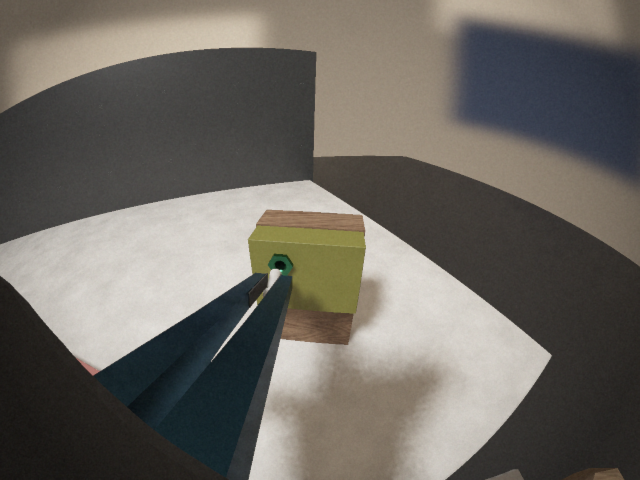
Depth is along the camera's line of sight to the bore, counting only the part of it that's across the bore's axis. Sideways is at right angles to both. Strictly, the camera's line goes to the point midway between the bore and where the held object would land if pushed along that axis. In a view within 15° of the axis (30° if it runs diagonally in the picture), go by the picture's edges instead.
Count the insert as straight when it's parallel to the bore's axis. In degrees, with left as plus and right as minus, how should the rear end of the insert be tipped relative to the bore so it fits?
+6°
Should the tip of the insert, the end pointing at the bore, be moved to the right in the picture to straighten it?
Yes
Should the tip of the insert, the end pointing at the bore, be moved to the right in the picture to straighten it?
Yes
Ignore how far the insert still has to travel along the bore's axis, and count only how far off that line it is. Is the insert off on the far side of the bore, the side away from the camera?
No
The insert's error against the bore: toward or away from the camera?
Toward
